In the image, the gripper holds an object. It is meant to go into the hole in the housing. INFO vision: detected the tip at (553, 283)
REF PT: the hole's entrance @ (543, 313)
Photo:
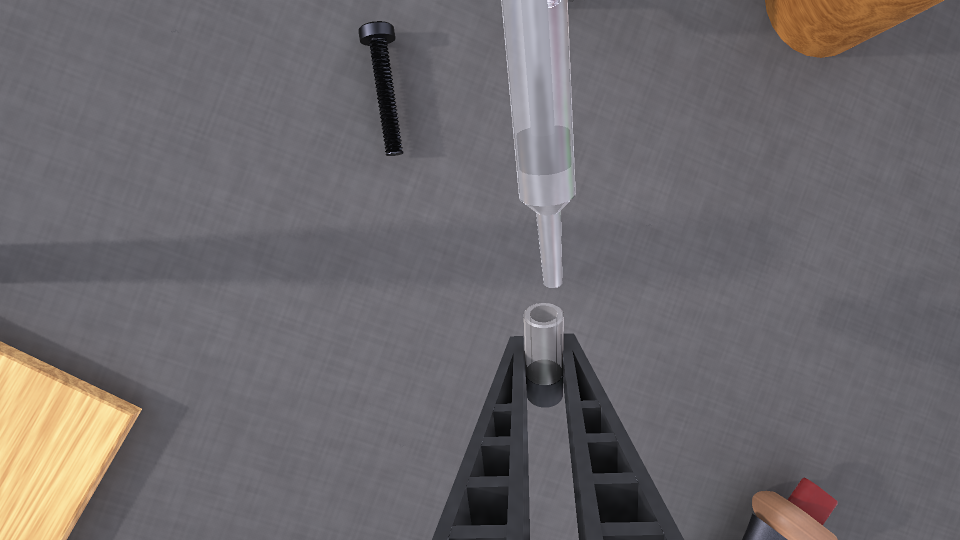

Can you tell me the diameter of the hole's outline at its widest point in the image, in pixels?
27

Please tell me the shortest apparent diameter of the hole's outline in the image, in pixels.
17

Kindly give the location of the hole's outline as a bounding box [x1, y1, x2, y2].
[530, 305, 557, 322]

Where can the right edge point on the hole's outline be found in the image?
(557, 313)

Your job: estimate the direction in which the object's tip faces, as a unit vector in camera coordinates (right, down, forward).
[0.12, 0.87, 0.48]

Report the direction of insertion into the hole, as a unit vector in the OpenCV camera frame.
[0.07, 0.83, 0.55]

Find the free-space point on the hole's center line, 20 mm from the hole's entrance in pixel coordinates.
(542, 232)

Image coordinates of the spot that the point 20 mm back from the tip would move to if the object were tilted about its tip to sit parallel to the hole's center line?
(552, 191)

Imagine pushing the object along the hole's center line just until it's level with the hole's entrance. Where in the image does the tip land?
(553, 323)

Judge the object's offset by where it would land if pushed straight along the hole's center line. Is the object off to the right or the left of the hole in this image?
The right

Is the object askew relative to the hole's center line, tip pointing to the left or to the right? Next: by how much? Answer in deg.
3° right

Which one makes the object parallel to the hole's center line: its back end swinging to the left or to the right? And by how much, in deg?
3° right

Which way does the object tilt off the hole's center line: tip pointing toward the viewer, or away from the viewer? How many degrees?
5° toward

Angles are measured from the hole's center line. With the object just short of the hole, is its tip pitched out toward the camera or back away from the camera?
Out toward the camera

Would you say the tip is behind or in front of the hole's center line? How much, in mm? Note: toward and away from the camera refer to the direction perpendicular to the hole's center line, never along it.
3.2 mm in front

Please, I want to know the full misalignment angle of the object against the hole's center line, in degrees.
6
